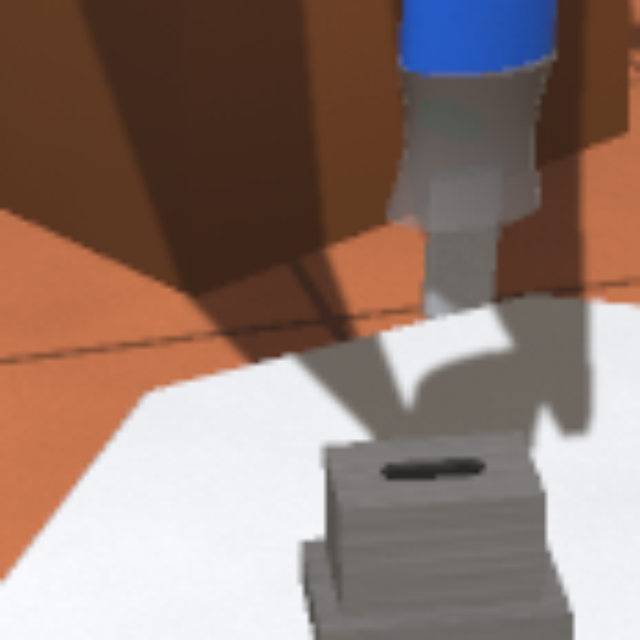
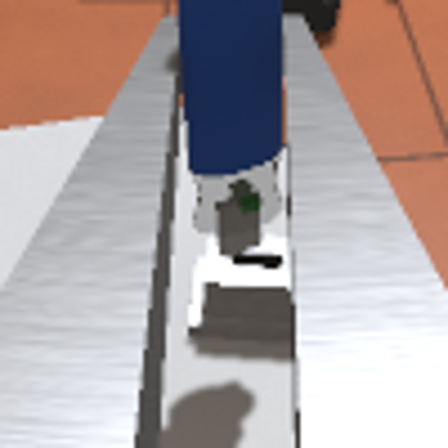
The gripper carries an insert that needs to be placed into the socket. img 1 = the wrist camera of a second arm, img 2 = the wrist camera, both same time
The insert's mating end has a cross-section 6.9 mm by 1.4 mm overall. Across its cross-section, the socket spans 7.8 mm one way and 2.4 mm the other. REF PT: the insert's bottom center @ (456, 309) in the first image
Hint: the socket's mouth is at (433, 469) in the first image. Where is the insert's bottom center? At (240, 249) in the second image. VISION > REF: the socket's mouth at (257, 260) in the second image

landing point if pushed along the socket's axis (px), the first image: (456, 429)

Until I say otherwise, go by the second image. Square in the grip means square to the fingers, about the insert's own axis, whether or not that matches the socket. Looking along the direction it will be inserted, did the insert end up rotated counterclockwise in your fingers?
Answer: Yes
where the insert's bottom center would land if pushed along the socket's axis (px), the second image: (237, 290)
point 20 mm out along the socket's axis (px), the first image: (433, 243)
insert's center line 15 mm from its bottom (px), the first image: (470, 136)

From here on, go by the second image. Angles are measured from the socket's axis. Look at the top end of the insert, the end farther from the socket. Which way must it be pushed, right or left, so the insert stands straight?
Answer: Right

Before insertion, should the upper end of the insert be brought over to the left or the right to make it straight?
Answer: right
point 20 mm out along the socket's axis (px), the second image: (264, 181)

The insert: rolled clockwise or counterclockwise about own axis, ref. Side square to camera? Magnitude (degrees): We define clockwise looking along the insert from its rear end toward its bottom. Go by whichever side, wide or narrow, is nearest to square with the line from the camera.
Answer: Can't tell exactly from this view: somewhere between 0 degrees and 34 degrees counterclockwise. A closer look or another angle would help.
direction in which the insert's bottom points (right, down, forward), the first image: [-0.09, 0.88, 0.46]

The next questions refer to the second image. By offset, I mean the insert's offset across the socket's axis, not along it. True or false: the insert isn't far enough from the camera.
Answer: True

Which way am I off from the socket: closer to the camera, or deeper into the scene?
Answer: Closer to the camera.

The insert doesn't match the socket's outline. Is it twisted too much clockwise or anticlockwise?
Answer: anticlockwise
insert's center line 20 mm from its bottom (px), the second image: (236, 162)

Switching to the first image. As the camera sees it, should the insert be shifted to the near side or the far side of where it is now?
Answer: the near side

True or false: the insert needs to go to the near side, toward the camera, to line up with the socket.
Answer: True
